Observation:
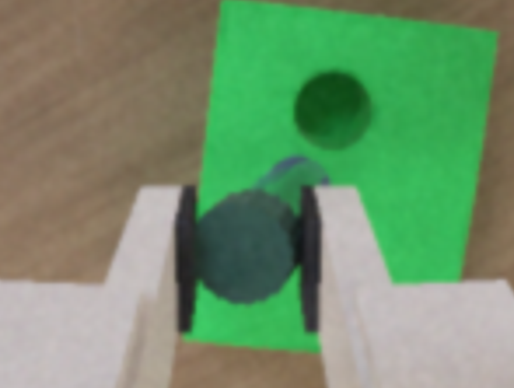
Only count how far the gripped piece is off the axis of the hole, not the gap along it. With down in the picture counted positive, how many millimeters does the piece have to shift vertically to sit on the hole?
-12.6 mm

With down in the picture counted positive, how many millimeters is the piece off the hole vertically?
12.6 mm

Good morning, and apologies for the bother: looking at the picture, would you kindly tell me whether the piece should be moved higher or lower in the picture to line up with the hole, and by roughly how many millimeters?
Higher, by 12.6 mm

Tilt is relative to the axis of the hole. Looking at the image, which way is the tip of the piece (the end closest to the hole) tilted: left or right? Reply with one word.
right

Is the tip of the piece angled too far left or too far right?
Too far right

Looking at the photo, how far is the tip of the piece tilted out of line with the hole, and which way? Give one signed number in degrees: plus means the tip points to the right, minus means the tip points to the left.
16°

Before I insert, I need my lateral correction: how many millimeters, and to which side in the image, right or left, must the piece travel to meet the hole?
7.1 mm, right
